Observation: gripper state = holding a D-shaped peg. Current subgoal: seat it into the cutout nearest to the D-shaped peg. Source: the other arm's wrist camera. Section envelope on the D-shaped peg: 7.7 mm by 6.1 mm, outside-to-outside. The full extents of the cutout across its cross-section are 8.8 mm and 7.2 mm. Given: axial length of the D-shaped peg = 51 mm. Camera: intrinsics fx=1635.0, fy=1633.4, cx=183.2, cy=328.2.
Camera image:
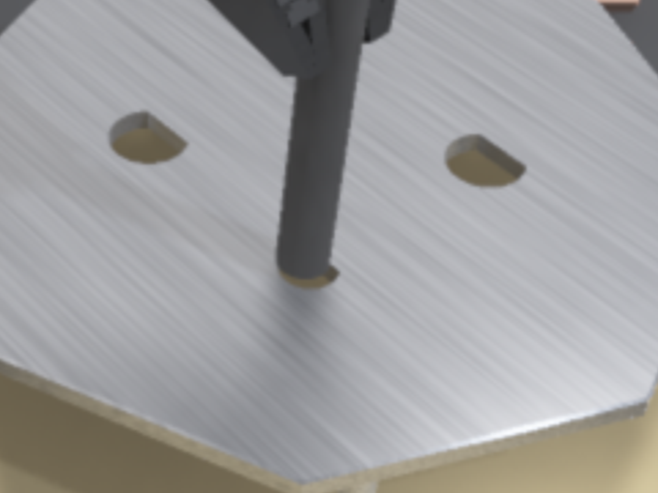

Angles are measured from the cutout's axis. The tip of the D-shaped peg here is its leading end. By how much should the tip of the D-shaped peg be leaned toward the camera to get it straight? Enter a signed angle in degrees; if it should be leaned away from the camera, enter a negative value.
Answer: -2°
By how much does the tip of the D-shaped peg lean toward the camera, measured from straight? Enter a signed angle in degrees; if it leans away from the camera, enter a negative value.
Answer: 2°
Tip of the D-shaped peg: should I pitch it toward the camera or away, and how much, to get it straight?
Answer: Away, 2°
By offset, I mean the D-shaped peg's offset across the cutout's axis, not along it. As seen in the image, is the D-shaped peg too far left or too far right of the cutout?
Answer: Too far left
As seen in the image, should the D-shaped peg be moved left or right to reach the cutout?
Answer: Right
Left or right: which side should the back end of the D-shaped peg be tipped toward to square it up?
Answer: Left
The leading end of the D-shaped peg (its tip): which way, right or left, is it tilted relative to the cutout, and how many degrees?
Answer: Left, 2°
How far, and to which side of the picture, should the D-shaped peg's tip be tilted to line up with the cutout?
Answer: 2° to the right
